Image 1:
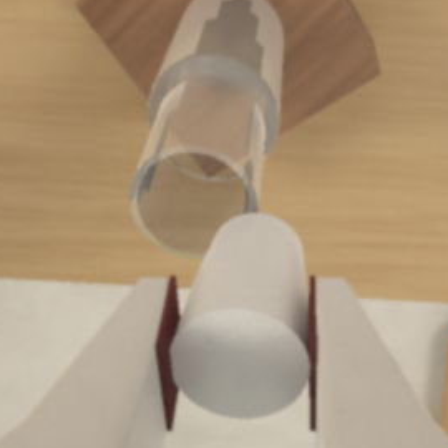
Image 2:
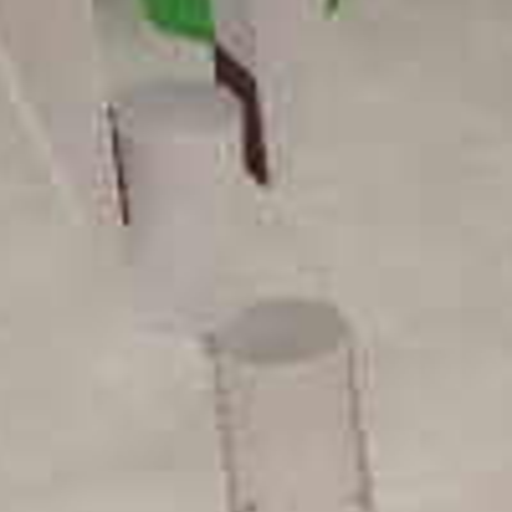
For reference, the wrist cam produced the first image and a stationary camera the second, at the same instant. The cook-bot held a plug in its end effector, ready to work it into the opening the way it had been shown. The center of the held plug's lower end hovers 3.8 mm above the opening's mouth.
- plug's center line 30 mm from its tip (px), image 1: (242, 344)
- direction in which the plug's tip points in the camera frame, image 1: [0.05, -0.59, 0.80]
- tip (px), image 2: (186, 308)
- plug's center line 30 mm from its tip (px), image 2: (172, 142)
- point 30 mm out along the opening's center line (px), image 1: (174, 292)
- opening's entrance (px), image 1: (194, 205)
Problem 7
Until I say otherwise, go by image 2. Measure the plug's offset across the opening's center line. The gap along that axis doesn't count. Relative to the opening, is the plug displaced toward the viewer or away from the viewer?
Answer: Away from the viewer
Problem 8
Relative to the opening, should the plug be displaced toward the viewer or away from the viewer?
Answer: Toward the viewer
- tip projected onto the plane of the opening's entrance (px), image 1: (258, 243)
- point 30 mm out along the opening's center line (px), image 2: (259, 167)
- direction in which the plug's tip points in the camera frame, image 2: [-0.03, 0.84, 0.55]
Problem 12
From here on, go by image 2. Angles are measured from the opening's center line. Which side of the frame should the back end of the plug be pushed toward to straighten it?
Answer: Left
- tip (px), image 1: (257, 253)
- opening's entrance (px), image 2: (279, 331)
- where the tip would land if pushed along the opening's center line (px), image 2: (189, 328)
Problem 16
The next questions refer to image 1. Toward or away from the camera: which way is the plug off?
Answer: Away from the camera
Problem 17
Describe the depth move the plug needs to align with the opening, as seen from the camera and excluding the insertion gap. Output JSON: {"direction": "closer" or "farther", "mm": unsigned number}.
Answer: {"direction": "closer", "mm": 6.3}
